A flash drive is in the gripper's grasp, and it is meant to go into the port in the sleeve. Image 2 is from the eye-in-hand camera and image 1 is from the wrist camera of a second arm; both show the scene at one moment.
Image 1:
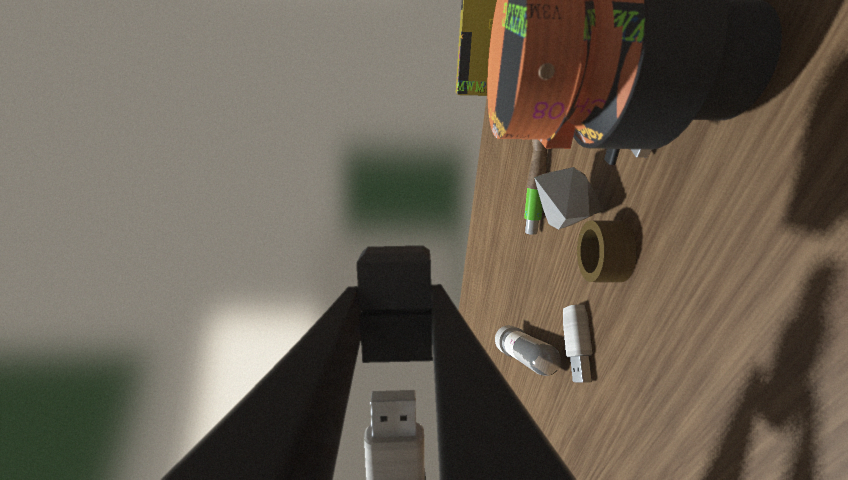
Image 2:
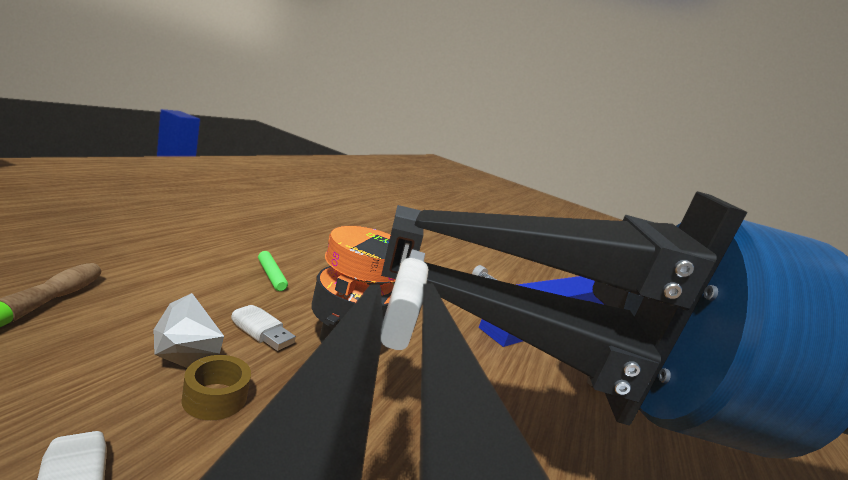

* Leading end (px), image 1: (393, 395)
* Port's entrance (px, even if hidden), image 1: (398, 351)
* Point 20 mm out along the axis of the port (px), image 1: (401, 416)
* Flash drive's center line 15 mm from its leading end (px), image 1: (394, 440)
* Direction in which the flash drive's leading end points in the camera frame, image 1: [0.00, -0.96, -0.29]
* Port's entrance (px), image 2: (401, 256)
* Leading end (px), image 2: (413, 267)
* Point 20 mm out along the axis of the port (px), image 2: (398, 282)
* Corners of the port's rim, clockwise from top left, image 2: (398, 238), (412, 241), (404, 273), (391, 270)
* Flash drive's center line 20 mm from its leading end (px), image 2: (406, 295)
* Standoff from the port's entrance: 11 mm
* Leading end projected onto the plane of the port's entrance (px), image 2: (414, 254)
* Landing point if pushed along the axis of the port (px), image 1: (391, 359)
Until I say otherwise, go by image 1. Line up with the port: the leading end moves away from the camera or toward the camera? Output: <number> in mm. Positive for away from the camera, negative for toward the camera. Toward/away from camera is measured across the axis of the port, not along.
4
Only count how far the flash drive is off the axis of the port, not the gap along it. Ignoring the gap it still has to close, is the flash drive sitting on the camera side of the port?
Yes
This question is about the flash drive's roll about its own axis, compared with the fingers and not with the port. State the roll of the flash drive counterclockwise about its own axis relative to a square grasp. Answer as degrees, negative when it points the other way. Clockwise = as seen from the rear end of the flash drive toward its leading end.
-18
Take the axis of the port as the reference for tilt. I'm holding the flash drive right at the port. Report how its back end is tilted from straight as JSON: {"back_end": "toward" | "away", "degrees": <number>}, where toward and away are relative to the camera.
{"back_end": "away", "degrees": 4}
